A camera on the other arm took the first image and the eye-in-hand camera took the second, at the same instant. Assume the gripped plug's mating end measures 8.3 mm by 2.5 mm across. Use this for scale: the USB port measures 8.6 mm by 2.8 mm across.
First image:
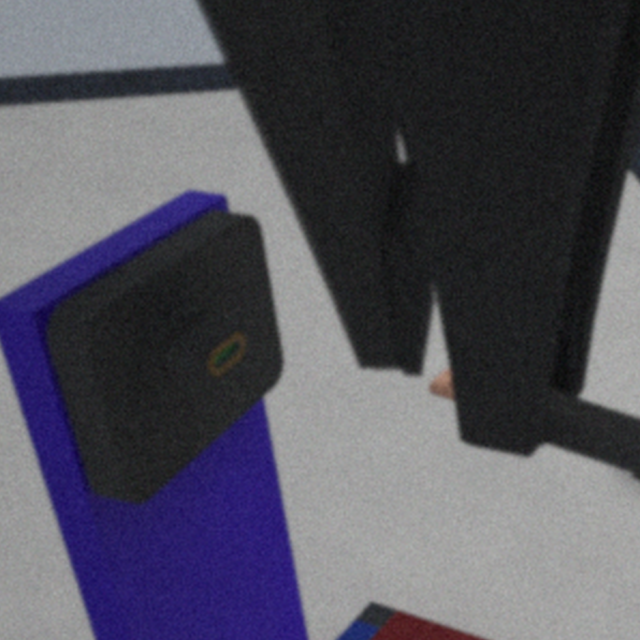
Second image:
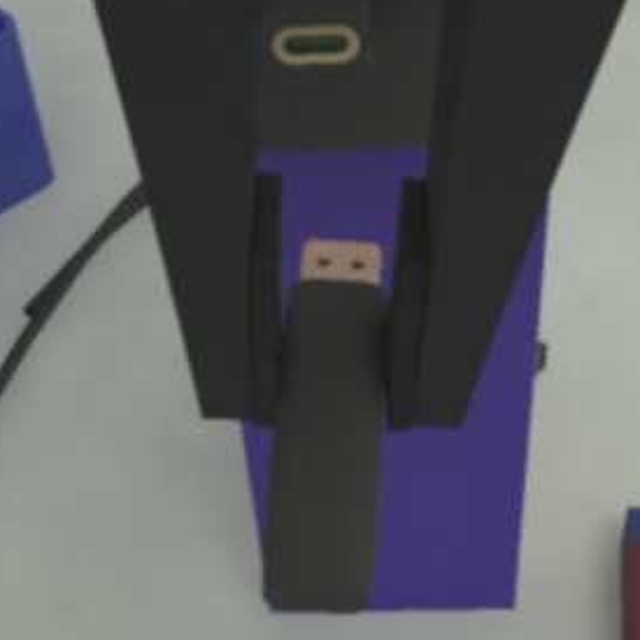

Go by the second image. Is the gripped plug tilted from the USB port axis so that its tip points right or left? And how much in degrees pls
right, 2°
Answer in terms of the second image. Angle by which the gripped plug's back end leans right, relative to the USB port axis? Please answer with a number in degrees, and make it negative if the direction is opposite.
-2
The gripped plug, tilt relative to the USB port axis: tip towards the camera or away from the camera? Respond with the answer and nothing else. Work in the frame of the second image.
towards
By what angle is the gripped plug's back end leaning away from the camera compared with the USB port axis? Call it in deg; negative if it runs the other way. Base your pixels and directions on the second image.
8
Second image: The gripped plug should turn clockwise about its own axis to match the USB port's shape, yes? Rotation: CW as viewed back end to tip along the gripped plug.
no
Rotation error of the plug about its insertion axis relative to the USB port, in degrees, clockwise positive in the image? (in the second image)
+5
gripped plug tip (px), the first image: (439, 379)
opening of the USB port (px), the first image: (227, 354)
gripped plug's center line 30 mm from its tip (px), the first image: (599, 433)
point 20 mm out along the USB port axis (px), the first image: (326, 371)
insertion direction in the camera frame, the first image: [-0.95, -0.16, 0.26]
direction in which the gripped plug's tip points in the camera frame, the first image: [-0.92, -0.30, 0.23]
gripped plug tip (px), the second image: (342, 248)
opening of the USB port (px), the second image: (316, 44)
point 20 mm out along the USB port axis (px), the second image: (311, 138)
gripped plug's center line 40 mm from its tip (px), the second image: (317, 577)
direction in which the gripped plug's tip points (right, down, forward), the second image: [0.07, -0.84, 0.54]
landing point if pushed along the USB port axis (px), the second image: (346, 44)
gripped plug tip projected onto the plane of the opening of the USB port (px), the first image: (239, 345)
